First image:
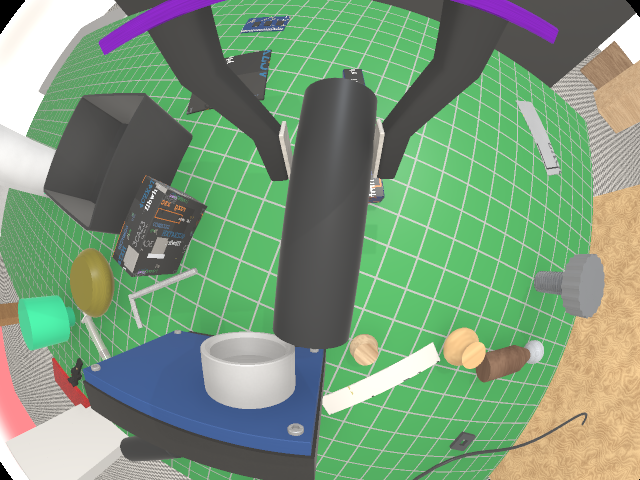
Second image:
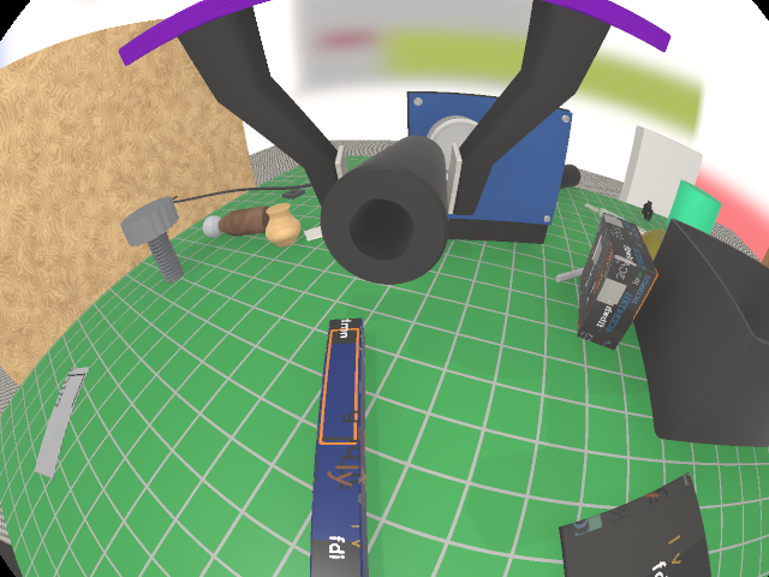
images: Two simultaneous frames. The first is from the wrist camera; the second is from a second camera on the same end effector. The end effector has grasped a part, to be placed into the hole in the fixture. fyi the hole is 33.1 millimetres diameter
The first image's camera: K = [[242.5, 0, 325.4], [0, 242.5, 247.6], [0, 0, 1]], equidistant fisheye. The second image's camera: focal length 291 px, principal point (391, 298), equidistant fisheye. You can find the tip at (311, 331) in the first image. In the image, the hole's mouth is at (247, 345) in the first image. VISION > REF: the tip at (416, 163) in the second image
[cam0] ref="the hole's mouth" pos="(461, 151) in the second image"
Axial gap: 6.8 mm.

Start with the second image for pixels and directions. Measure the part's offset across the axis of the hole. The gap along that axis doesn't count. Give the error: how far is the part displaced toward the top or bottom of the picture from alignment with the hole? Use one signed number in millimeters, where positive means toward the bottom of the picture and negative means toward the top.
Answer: +7.0 mm
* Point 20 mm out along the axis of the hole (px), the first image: (246, 300)
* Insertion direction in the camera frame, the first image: [-0.03, 1.00, -0.04]
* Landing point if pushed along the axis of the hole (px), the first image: (310, 346)
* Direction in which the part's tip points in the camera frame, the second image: [0.16, -0.58, 0.80]
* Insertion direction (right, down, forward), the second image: [0.06, -0.65, 0.75]
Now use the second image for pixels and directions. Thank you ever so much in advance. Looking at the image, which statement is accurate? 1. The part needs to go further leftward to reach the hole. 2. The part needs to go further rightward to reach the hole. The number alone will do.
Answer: 2
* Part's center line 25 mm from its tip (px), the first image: (317, 275)
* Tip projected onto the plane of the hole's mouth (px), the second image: (416, 160)
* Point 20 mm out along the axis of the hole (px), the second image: (467, 159)
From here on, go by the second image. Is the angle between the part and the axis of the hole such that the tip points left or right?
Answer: Right
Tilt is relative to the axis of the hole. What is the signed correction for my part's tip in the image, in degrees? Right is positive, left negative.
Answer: -6°
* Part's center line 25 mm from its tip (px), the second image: (412, 170)
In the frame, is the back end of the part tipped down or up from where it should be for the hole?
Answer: up
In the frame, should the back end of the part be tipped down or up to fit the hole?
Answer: down
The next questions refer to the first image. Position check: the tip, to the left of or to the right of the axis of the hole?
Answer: Right
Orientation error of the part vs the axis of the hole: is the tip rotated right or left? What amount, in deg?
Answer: 4° left
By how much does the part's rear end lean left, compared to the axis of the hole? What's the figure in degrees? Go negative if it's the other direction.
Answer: -4
